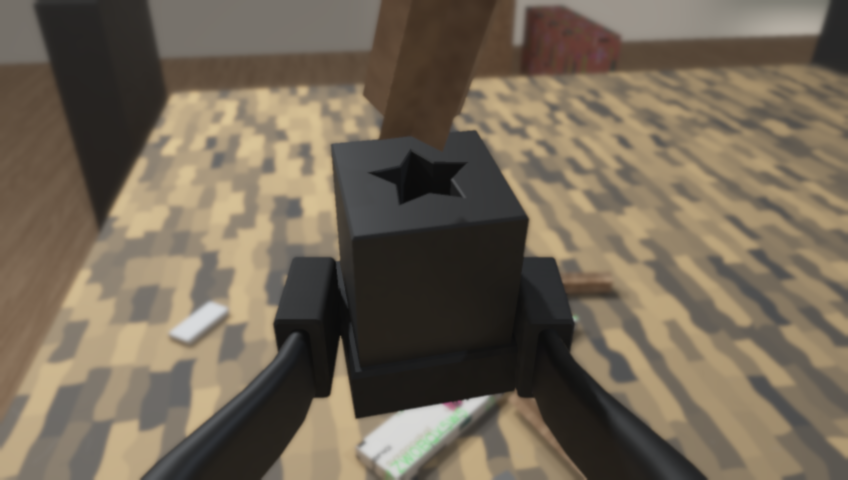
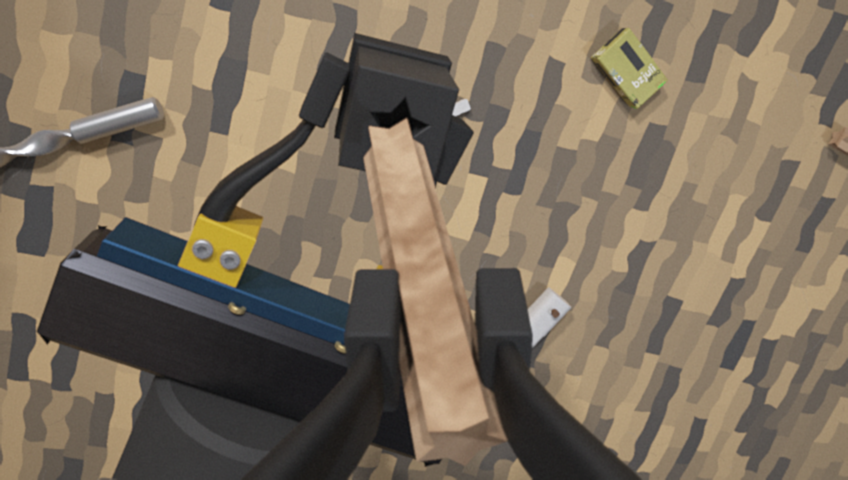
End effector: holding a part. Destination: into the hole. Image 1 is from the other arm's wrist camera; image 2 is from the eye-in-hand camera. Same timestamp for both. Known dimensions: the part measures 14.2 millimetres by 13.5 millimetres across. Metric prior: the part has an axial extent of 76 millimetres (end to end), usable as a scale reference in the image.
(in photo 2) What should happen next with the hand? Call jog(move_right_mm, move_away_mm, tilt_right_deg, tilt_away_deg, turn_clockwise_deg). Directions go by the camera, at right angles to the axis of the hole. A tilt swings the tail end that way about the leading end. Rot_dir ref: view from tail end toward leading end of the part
jog(2.1, 0.0, -2, -18, -12)
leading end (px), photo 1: (411, 115)
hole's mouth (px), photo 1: (422, 176)
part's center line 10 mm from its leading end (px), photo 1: (428, 56)
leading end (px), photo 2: (391, 143)
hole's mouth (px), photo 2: (397, 128)
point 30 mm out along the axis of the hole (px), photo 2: (406, 171)
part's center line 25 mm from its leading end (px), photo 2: (408, 215)
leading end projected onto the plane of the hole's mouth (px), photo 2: (389, 130)
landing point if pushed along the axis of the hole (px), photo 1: (411, 180)
